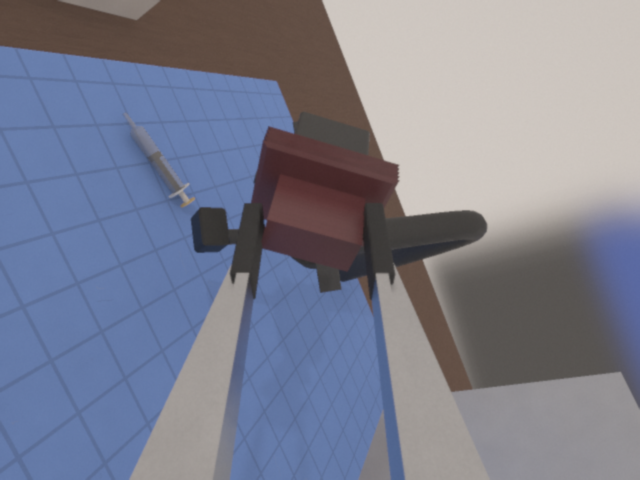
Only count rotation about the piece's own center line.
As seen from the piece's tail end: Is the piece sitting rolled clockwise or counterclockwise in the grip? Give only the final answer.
clockwise
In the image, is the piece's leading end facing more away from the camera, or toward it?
away
